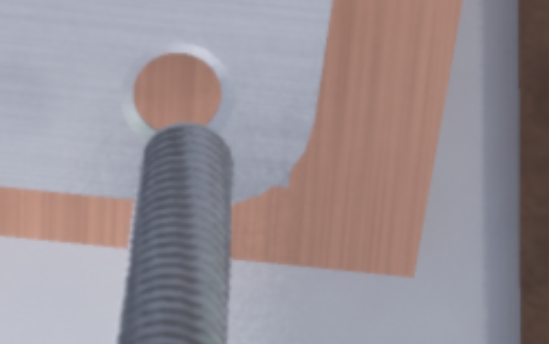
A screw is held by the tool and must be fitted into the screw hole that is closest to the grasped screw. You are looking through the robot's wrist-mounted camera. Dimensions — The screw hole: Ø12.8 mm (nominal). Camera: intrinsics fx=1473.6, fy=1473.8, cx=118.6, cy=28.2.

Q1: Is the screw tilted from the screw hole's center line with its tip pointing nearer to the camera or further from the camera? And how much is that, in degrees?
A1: Nearer, 7 degrees
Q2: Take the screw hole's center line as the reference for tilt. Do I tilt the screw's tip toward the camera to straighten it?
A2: No.
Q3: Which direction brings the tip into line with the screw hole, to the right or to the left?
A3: Left
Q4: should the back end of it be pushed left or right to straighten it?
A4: right
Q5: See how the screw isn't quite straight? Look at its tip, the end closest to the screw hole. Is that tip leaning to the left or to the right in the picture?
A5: Right
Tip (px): (187, 160)
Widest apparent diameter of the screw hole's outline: 89 px
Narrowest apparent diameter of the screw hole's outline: 84 px
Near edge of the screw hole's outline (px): (175, 54)
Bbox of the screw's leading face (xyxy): [142, 120, 232, 199]
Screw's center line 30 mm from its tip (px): (174, 295)
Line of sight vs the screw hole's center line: 20 degrees
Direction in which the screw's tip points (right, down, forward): [0.09, -0.41, 0.91]
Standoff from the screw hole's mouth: 24 mm
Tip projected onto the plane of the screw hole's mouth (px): (183, 96)
